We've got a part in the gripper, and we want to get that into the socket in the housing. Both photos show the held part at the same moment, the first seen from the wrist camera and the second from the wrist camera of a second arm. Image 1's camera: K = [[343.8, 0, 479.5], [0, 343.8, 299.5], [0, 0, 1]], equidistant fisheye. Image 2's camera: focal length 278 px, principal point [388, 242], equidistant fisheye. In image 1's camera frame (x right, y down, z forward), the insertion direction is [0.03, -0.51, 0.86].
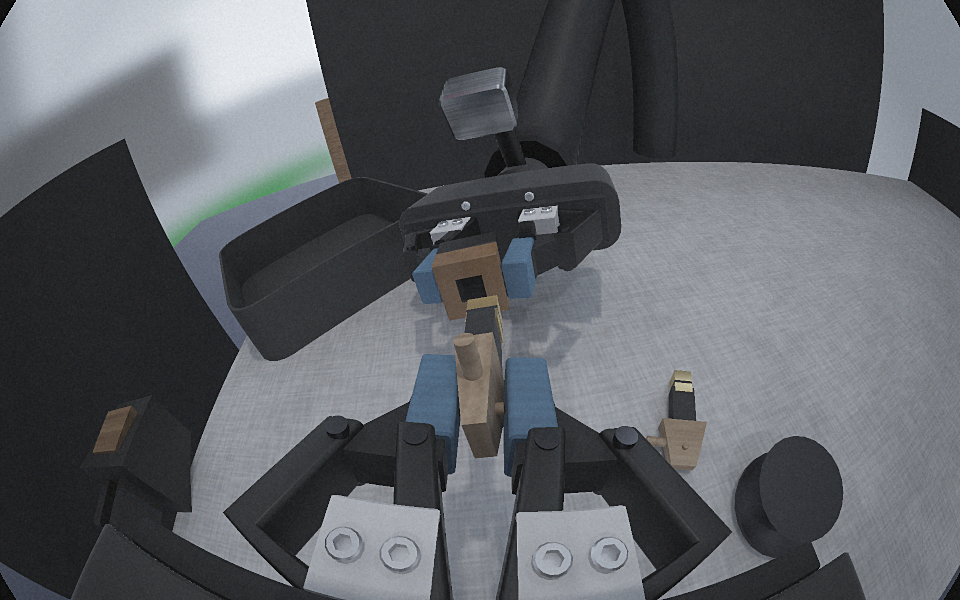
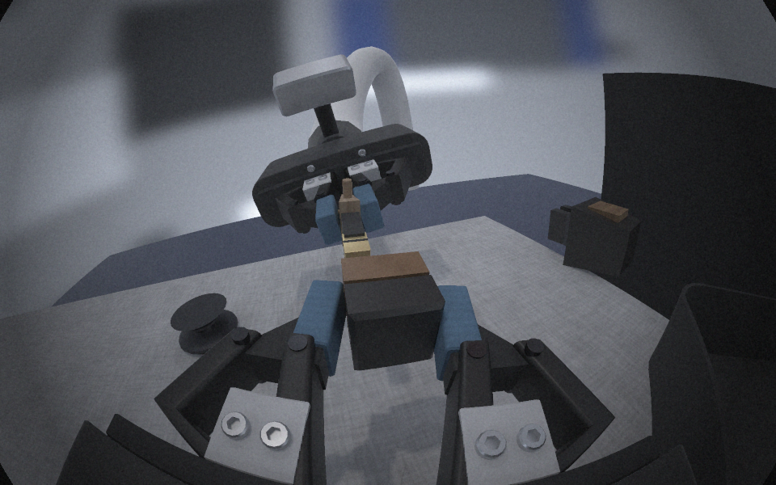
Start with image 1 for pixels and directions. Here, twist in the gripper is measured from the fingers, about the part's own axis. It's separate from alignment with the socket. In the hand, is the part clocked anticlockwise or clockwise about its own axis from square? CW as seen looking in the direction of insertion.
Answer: Anticlockwise

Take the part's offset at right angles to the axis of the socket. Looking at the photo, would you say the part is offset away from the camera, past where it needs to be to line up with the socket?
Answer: No

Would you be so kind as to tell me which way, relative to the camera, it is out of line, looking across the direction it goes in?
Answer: Toward the camera

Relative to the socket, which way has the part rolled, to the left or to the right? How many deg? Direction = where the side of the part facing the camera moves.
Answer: 1° right

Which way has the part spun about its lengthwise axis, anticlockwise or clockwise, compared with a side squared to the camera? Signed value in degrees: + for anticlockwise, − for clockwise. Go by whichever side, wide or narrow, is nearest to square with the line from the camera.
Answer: 13

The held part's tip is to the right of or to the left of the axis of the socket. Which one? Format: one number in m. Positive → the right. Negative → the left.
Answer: 0.0051

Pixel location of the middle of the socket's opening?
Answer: [471, 289]

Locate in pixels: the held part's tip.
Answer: [485, 309]

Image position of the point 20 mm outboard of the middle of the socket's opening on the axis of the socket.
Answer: [468, 320]

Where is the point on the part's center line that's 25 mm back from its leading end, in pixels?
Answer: [483, 360]

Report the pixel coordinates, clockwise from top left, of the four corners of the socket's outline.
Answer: [455, 280], [481, 274], [487, 298], [461, 302]

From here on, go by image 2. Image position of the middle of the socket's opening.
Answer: [379, 284]

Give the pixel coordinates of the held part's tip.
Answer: [358, 261]

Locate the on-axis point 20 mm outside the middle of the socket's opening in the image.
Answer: [370, 250]

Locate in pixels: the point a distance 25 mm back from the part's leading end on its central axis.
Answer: [351, 228]

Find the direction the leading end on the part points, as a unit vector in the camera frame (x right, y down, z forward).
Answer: [0.21, 0.52, -0.83]

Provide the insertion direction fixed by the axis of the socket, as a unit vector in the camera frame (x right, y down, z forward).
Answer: [0.21, 0.51, -0.84]

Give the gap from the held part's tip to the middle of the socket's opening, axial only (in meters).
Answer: 0.0143

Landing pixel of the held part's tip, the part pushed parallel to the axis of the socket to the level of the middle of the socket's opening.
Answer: [363, 287]

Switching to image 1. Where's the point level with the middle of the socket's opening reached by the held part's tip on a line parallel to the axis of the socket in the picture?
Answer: [485, 287]
